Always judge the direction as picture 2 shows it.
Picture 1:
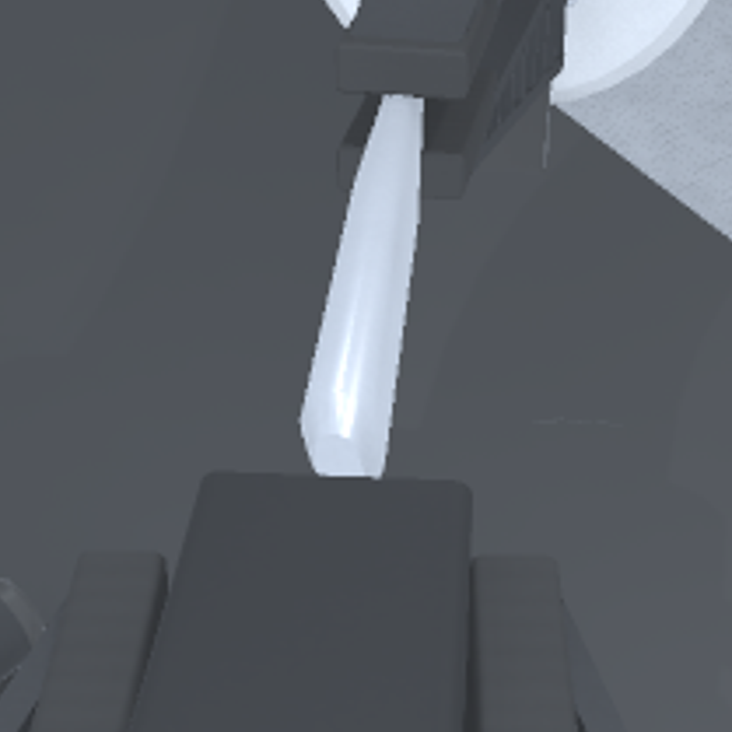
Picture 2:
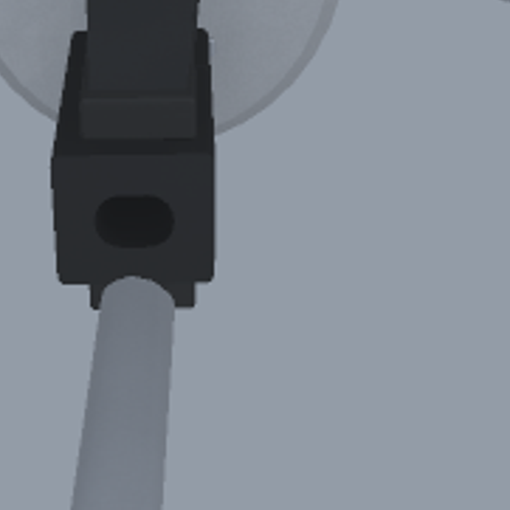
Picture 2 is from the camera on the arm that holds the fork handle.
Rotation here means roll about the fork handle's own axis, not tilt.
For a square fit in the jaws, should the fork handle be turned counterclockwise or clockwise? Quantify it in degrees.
14° counterclockwise
